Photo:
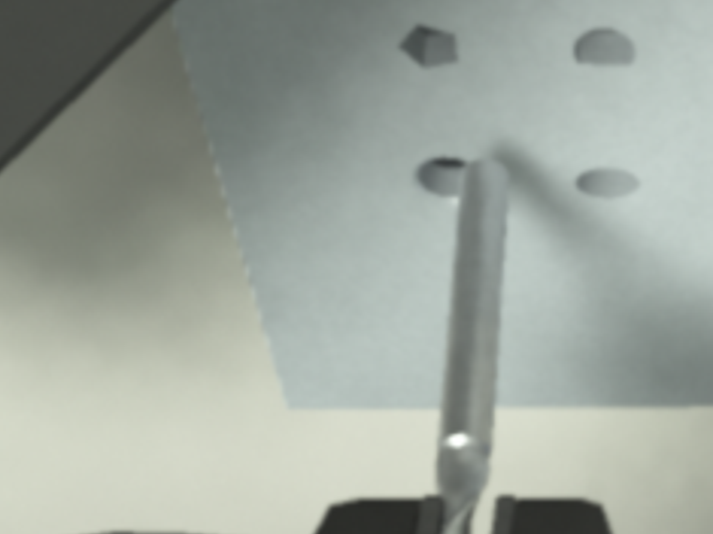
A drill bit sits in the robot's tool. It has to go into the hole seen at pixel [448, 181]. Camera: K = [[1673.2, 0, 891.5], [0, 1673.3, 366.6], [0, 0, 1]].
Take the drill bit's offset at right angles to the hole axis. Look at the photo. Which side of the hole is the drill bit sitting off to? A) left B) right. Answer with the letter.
B
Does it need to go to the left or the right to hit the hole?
left
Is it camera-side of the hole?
Yes.
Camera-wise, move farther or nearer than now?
Farther
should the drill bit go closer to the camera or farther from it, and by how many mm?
farther from the camera, 4.9 mm
